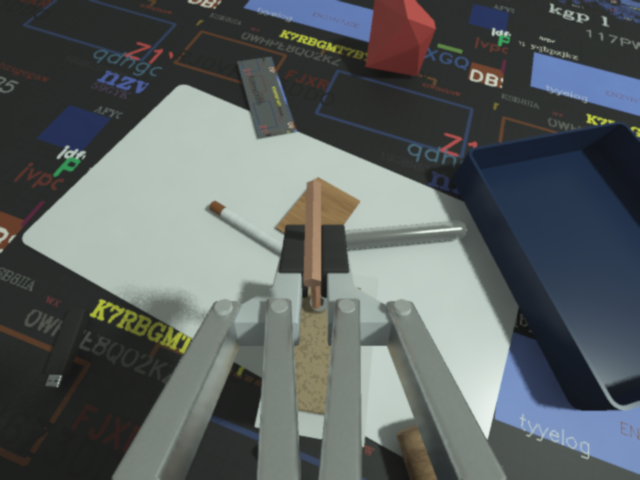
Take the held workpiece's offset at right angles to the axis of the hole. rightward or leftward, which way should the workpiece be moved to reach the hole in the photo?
rightward
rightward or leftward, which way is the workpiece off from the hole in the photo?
leftward
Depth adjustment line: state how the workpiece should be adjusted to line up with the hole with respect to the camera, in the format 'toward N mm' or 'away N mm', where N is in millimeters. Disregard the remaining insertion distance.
away 6 mm
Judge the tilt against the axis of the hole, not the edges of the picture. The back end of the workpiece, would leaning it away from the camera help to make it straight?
No
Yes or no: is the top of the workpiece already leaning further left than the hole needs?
yes
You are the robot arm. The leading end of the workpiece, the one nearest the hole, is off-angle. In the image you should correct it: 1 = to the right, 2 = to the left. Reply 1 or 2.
2
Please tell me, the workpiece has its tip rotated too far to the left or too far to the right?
Too far to the right.
